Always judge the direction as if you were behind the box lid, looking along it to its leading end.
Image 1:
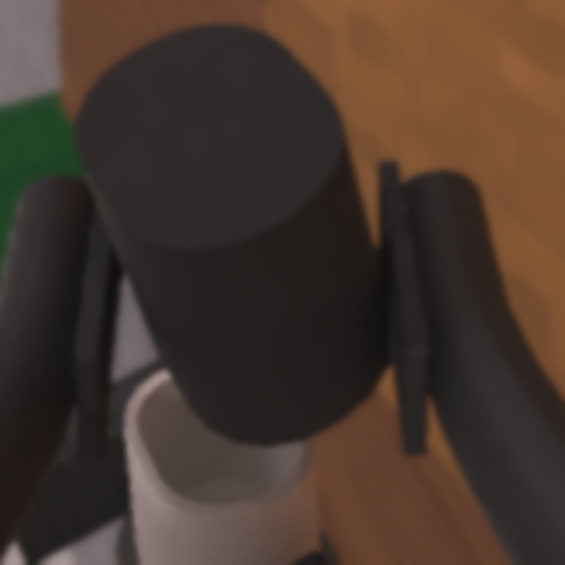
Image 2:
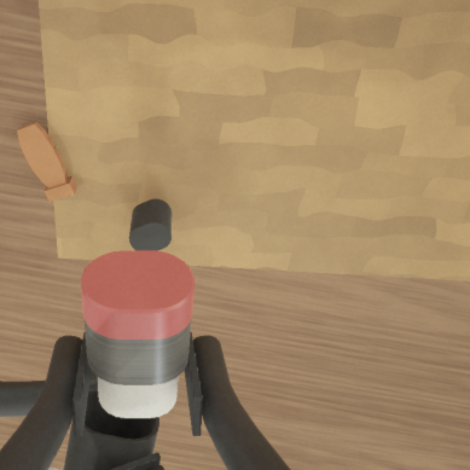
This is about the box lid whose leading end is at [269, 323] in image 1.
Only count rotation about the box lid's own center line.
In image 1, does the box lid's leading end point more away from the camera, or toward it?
away
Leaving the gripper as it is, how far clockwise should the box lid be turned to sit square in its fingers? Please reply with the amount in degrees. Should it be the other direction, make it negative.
28.8
